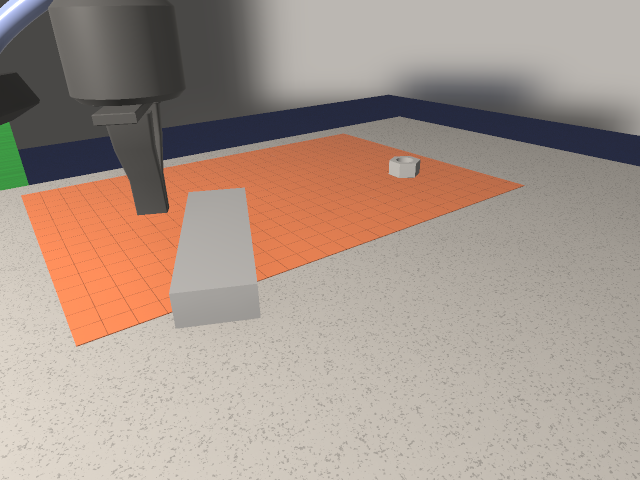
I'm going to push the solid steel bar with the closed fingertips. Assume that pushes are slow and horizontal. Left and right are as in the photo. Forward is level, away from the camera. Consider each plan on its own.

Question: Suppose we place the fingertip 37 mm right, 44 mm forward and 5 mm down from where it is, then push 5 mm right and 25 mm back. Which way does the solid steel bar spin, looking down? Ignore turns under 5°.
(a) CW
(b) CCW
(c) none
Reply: c

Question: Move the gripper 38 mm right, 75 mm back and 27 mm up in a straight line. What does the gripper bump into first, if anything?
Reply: Nothing

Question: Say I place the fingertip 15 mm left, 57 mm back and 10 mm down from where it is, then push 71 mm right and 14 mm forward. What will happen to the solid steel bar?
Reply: It slides along with almost no turn.

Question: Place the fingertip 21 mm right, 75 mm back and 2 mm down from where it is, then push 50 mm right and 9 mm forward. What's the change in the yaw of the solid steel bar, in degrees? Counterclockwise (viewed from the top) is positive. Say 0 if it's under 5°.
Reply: 32

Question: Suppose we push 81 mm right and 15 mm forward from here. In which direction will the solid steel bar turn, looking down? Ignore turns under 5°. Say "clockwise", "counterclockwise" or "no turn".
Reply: clockwise

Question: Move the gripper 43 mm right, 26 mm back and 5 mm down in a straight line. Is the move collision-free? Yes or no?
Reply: No
